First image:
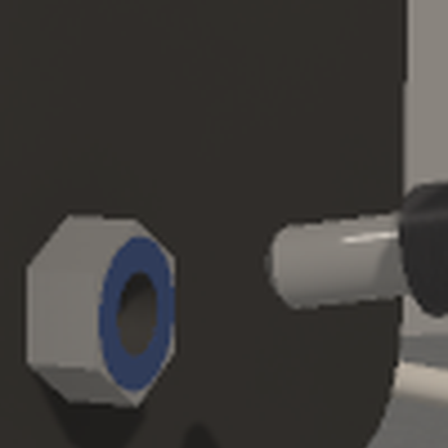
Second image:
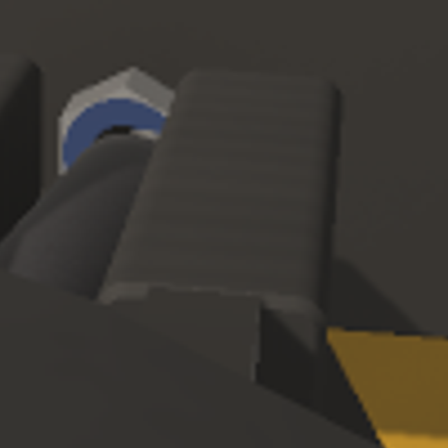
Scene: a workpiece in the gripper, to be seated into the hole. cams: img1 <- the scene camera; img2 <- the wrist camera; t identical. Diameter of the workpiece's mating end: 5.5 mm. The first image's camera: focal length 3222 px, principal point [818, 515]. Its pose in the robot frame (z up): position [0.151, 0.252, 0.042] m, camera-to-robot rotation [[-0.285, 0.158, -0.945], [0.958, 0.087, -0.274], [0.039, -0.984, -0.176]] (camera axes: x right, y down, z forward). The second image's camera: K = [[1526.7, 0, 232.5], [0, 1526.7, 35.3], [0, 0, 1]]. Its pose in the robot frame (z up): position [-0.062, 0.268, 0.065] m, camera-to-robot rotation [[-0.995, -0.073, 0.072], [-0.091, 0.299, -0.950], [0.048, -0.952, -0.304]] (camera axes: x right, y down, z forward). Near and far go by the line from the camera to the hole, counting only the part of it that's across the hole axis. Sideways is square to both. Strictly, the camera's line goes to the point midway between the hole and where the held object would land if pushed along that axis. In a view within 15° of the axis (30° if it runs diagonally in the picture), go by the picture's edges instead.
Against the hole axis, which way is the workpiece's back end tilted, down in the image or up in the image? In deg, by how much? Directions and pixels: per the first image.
Up, 10.1 deg

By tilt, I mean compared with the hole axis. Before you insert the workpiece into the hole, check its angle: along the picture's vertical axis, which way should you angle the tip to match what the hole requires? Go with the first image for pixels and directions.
Up

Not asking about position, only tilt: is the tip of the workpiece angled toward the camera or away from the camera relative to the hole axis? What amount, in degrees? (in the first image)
Away, 1.4 deg

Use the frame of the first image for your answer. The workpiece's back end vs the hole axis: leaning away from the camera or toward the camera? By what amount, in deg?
Toward, 1.4 deg

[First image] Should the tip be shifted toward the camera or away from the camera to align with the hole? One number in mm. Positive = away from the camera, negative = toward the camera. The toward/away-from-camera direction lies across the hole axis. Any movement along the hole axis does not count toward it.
-2.9

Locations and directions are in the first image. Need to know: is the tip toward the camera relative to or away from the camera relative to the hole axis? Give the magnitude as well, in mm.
Away, 2.9 mm
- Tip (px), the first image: [280, 269]
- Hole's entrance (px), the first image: [137, 314]
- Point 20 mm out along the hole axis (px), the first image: [409, 335]
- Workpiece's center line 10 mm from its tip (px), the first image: [414, 252]
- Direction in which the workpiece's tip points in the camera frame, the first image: [-0.95, 0.09, 0.30]
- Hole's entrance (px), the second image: [123, 156]
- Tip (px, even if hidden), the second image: [148, 162]
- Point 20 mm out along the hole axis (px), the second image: [79, 257]
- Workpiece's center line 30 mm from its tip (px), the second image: [79, 265]
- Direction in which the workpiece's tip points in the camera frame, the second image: [0.08, -0.13, 0.99]
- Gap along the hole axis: 8.9 mm
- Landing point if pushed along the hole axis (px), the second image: [163, 122]
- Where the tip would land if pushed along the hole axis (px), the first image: [161, 260]
